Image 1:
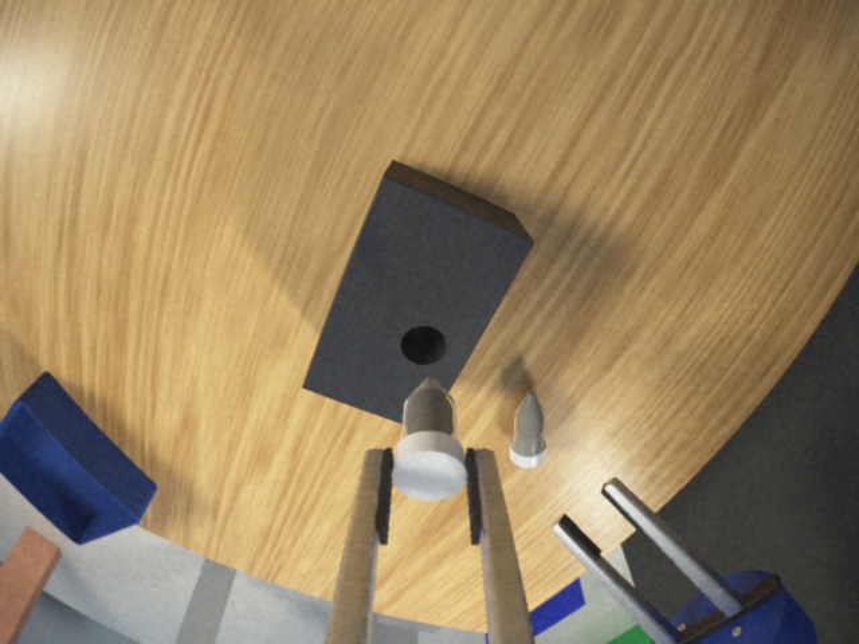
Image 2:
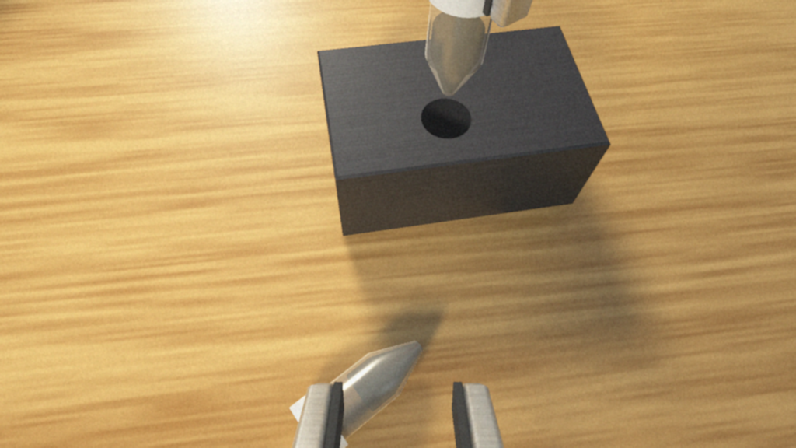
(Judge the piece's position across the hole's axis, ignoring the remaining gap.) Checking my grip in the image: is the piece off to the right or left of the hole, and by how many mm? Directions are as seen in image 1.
Right, 2.7 mm
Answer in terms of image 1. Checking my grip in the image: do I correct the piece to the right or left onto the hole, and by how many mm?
Left, 2.7 mm
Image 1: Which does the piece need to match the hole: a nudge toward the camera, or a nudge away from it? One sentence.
It needs a nudge toward the camera.
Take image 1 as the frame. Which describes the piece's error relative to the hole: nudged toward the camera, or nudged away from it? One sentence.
It's nudged away from the camera.
